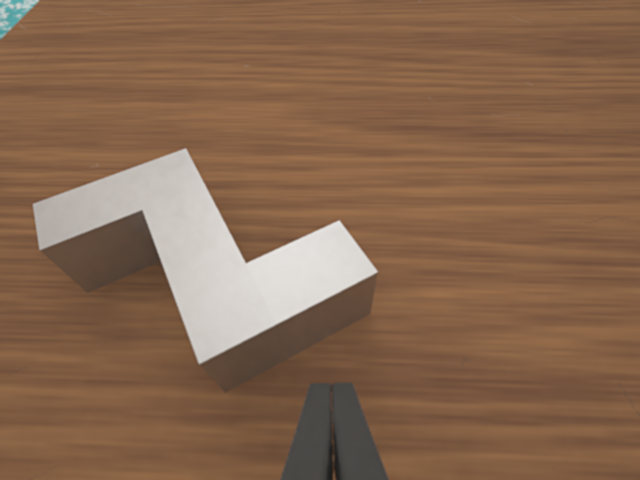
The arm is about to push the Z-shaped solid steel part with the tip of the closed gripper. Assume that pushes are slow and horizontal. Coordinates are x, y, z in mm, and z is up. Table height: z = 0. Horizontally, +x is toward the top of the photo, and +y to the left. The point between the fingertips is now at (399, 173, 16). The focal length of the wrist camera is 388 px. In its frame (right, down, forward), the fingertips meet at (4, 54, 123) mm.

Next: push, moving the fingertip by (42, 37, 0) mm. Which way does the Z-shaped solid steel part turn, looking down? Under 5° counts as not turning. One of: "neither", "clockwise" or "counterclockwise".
neither
